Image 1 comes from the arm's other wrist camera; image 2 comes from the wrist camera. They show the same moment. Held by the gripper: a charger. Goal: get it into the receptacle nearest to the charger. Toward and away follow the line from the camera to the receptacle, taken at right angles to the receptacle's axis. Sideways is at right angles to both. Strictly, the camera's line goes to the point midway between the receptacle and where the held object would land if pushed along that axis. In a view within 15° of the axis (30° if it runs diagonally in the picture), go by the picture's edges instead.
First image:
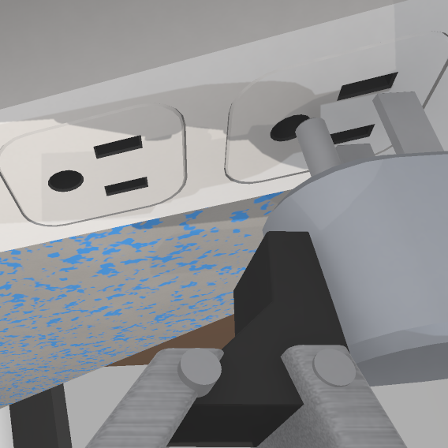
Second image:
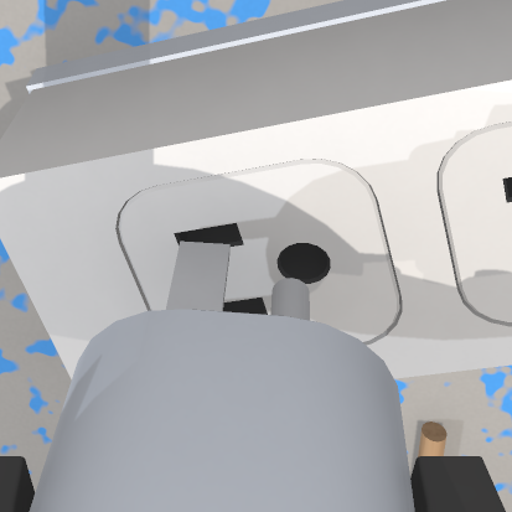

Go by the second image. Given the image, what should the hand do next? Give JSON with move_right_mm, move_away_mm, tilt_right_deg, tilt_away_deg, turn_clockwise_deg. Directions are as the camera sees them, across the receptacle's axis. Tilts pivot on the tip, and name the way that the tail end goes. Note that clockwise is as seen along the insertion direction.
{"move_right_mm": 1.7, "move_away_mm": -1.2, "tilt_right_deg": 0, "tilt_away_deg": 0, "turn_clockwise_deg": -16}
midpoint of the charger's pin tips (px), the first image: [341, 123]
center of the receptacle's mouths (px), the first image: [325, 120]
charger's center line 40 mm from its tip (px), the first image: [431, 341]
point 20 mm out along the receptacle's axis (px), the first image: [363, 216]
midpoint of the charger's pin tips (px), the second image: [245, 286]
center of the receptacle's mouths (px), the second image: [259, 270]
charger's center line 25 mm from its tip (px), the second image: [228, 468]
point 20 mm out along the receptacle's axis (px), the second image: [250, 402]
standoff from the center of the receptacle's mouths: 2 mm
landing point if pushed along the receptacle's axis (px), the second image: [246, 276]
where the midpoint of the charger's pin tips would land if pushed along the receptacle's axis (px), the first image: [338, 115]

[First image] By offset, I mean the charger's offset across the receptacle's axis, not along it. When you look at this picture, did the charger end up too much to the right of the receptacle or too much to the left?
right
